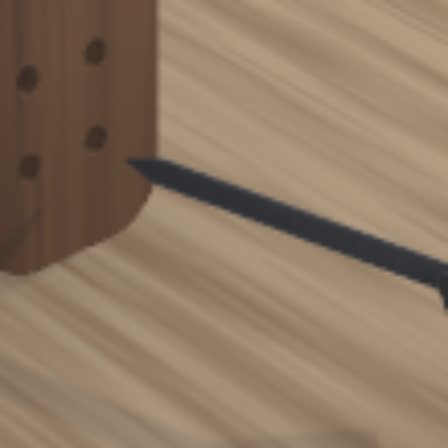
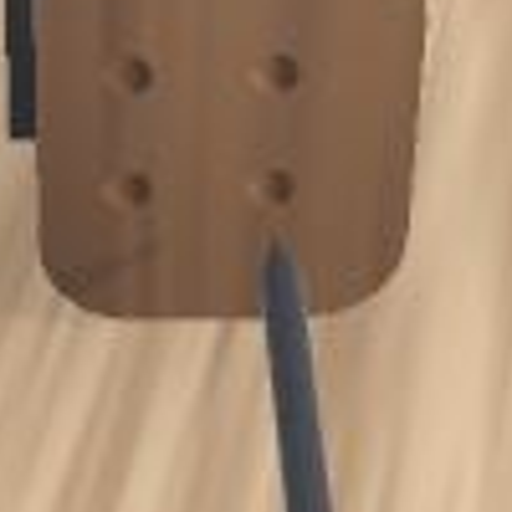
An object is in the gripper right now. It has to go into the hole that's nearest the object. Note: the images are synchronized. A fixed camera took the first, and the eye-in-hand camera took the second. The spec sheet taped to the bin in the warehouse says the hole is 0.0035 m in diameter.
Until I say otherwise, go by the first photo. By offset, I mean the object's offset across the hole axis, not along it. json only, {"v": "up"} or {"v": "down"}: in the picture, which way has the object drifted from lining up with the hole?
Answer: {"v": "down"}
